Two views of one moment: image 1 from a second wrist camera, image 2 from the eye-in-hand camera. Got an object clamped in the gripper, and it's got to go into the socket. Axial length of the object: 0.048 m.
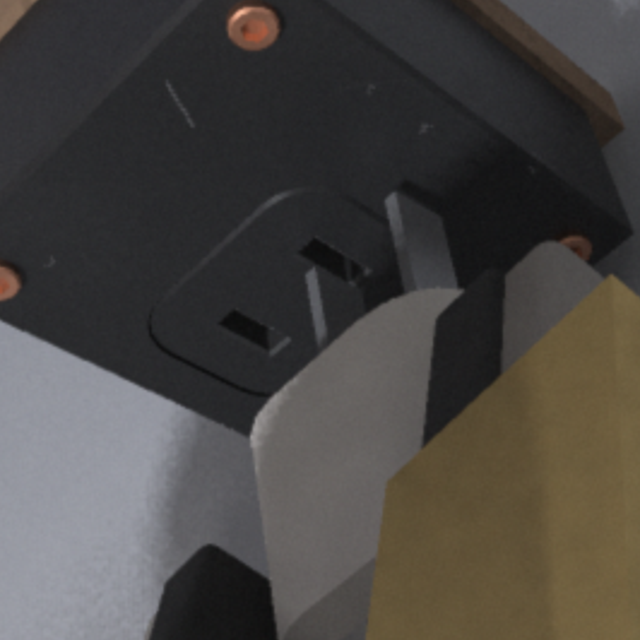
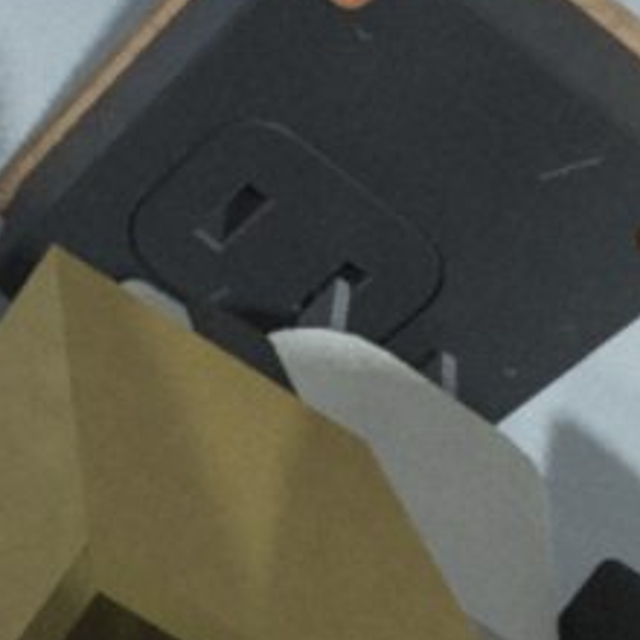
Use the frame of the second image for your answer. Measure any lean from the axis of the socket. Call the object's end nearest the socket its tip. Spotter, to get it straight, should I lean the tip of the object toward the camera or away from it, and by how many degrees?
Toward the camera, 2°
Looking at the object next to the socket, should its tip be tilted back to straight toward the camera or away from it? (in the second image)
Its tip should be tilted back toward the camera.
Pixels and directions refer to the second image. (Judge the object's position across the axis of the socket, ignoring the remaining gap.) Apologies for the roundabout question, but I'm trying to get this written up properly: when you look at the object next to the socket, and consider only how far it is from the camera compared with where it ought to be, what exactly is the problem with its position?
It's too far from the camera
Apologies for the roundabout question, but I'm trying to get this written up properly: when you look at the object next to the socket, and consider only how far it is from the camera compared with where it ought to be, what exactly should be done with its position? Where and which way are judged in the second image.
Move it closer to the camera
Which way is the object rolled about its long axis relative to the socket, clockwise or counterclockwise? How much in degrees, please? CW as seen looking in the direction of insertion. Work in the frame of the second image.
4° counterclockwise
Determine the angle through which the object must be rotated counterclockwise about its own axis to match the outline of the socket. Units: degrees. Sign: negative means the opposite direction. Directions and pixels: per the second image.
-4
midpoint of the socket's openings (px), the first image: (292,298)
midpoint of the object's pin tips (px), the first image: (372,243)
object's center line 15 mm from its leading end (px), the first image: (394,353)
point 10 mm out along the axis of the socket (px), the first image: (307,367)
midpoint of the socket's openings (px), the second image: (282,254)
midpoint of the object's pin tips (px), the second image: (376,336)
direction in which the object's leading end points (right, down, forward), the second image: [0.26, -0.42, 0.87]
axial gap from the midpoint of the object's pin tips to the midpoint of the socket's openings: 2.1 mm
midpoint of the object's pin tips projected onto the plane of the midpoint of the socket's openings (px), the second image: (376,324)
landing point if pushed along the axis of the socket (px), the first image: (368,229)
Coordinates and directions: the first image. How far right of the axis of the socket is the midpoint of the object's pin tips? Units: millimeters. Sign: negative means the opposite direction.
9.5
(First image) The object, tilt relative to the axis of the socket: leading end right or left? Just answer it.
right
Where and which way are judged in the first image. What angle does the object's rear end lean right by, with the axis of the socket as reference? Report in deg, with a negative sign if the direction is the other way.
-2
